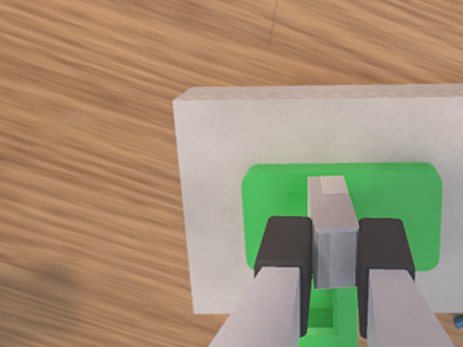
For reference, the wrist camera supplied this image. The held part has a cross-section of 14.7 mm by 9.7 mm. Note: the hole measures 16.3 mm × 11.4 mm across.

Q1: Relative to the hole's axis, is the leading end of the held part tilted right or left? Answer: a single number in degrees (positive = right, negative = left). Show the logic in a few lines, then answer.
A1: Leading end at [325, 199]
20 mm back along its center line: [332, 239]
If it were straight, that would be at [322, 241]
The difference has a component of 10.5 px right
At about 4.27 px/mm, that's 10.5 / 4.27 = 2.5 mm
Its tail end leans asin(2.5 / 20) = 7° that way, so its leading end points left
Final answer: -7

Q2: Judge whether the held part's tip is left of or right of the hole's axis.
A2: right

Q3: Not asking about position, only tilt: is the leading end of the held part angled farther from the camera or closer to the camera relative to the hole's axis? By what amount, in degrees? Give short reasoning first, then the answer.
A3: Leading end at [325, 199]
20 mm back along its center line: [332, 239]
If it were straight, that would be at [322, 241]
The difference has a component of 1.8 px closer to the camera
At about 3.82 px/mm, that's 1.8 / 3.82 = 0.5 mm
Its tail end leans asin(0.5 / 20) = 1° that way, so its leading end points farther from the camera
Final answer: farther, 1°

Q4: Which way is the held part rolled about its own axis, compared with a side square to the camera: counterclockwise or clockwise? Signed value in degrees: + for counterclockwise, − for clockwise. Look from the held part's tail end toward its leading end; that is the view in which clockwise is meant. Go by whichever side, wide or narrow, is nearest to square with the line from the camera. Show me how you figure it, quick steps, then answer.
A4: Across its leading end, its midline runs from [310, 200] to [339, 199]
Square to the camera, that would run from [310, 202] to [339, 196]
So it's rolled about 11° clockwise
Final answer: -11

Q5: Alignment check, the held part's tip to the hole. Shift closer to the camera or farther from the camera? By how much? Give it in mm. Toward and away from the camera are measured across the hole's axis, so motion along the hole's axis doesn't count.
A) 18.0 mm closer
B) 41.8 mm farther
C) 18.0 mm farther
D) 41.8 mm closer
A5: B

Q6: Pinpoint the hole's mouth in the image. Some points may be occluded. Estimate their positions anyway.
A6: [314, 309]

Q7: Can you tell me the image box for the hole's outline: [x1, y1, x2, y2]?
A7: [296, 286, 333, 331]

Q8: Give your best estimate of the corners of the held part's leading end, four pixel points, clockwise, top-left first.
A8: [310, 178], [340, 177], [339, 220], [310, 222]

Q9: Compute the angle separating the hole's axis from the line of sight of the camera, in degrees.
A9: 40°

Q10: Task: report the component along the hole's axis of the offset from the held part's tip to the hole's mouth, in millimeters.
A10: 7.1 mm

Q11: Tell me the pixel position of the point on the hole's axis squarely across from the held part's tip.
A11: [313, 326]

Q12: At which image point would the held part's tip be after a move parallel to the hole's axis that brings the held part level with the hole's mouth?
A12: [325, 188]
